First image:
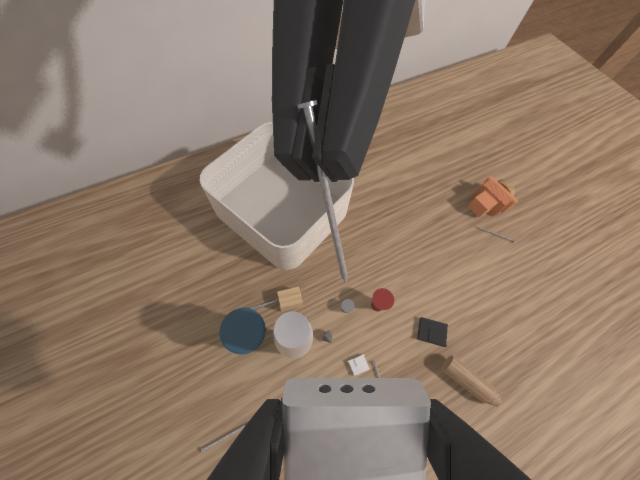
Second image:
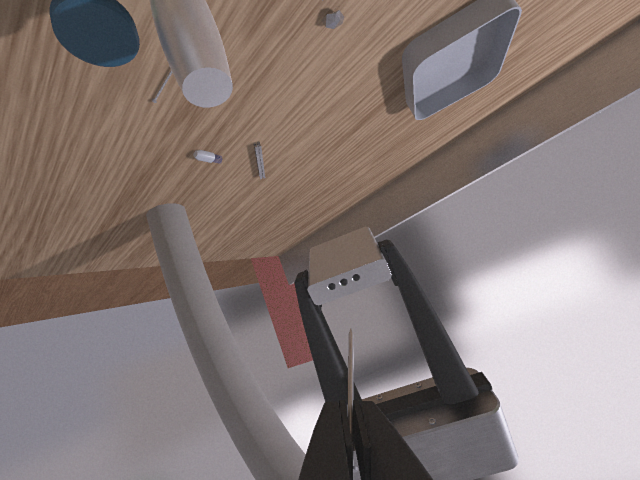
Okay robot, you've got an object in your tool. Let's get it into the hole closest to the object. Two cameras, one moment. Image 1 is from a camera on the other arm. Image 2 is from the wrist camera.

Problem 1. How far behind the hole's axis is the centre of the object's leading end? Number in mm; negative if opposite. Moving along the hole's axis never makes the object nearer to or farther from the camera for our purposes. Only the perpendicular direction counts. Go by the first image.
-2.8
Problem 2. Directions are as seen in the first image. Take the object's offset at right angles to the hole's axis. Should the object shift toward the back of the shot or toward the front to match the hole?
Toward the back
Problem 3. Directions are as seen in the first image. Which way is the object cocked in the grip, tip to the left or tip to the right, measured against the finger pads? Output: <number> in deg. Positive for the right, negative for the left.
5
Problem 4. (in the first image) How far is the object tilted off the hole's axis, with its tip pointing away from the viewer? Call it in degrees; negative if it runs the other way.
18
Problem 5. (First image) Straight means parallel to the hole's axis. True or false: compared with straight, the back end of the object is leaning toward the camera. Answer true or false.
true
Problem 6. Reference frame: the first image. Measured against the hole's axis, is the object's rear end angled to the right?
No
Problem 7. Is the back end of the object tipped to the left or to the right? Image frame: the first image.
left
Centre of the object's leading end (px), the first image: [346, 283]
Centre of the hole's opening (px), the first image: [346, 388]
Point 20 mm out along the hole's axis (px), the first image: [347, 339]
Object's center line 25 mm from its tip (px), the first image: [332, 219]
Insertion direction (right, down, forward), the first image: [0.00, 0.99, 0.16]
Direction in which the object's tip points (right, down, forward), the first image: [0.21, 0.88, 0.43]
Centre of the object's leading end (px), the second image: [350, 328]
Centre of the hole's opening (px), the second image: [343, 282]
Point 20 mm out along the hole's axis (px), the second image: [346, 299]
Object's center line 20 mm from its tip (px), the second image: [350, 365]
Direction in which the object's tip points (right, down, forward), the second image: [0.08, -0.66, 0.75]
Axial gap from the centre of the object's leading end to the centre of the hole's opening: 43.0 mm
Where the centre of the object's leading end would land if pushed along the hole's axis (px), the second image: [343, 286]
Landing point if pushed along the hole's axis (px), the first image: [344, 392]
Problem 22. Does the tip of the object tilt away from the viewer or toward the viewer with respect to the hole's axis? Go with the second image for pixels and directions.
Toward
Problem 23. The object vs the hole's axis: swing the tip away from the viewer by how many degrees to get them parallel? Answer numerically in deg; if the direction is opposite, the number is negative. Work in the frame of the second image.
19
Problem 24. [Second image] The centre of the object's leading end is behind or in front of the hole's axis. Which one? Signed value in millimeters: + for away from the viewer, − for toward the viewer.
2.9
